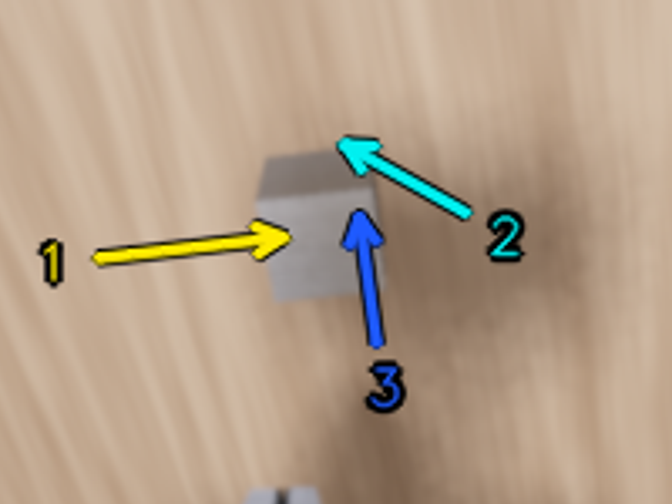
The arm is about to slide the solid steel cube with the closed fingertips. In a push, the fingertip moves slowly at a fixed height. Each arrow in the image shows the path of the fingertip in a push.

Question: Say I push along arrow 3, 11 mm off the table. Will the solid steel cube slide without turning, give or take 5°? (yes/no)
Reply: no
